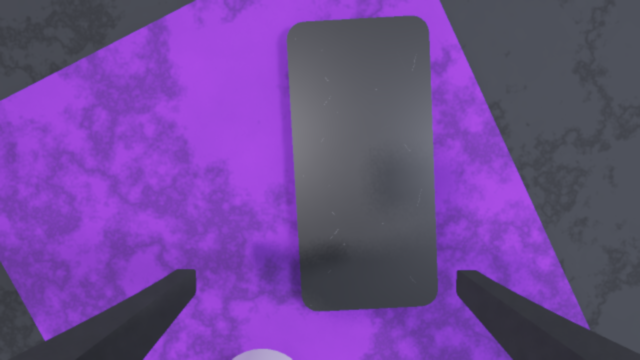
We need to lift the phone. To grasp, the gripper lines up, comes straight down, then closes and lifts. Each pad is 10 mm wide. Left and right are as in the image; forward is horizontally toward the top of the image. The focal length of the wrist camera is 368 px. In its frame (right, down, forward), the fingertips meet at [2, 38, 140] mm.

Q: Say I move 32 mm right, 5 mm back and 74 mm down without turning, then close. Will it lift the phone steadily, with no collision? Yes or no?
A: Yes
